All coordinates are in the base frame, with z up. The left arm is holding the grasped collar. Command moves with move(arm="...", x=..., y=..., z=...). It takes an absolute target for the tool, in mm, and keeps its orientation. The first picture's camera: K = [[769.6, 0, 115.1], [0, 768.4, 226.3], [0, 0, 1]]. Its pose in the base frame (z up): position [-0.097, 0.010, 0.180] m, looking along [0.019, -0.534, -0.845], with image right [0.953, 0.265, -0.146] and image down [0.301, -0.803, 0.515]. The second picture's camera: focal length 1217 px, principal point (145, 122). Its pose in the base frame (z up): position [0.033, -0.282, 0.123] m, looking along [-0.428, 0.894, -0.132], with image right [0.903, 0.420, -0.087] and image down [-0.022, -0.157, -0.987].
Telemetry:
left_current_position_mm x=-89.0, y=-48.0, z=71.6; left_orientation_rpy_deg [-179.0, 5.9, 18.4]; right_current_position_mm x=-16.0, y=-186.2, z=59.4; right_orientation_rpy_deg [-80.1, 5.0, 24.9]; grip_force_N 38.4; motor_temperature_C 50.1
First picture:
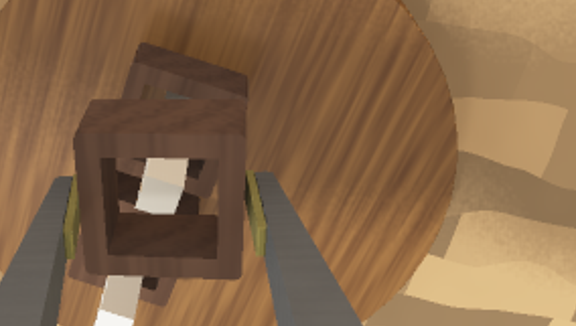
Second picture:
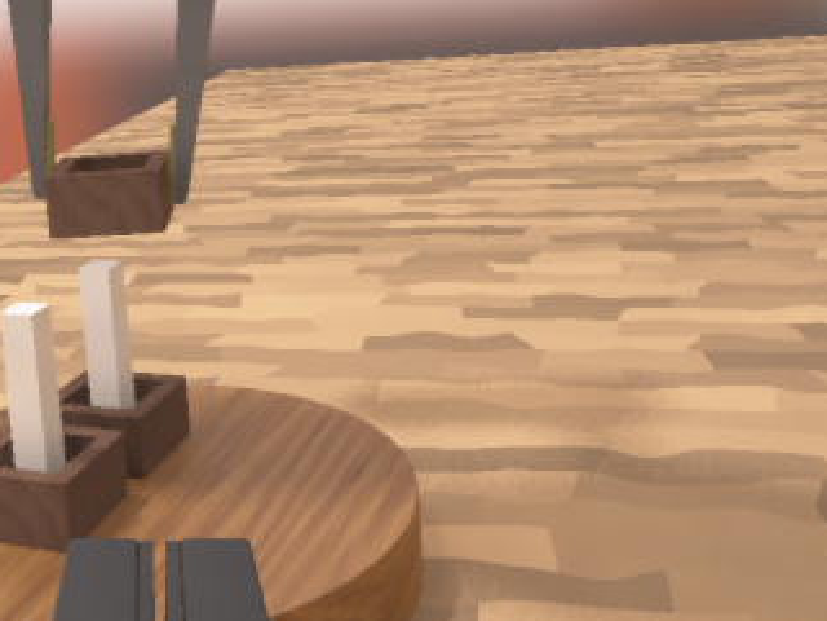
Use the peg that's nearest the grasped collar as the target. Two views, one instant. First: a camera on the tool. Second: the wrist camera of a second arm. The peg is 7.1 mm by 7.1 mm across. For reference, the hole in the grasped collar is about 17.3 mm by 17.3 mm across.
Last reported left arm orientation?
[-179.0, 5.9, 18.4]
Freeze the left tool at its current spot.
move(arm="left", x=-89.0, y=-48.0, z=71.6)
